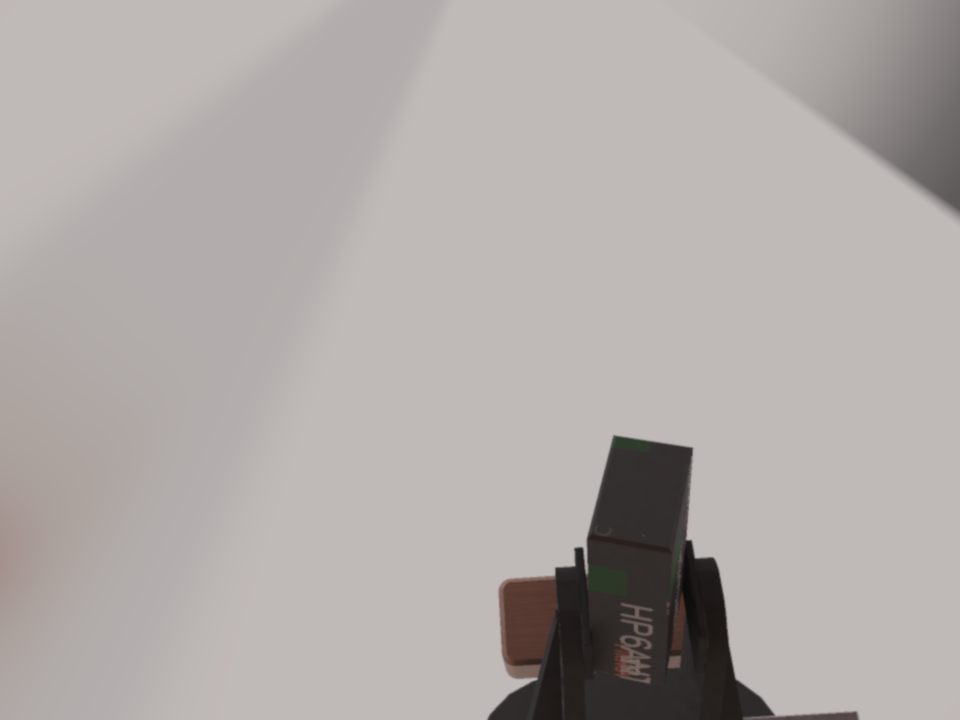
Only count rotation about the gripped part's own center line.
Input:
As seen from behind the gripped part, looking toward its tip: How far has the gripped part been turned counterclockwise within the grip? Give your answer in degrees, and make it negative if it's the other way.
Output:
+17
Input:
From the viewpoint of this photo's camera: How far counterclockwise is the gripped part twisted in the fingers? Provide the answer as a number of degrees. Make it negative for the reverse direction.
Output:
-17
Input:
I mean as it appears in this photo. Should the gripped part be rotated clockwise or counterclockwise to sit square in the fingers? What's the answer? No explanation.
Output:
Counterclockwise
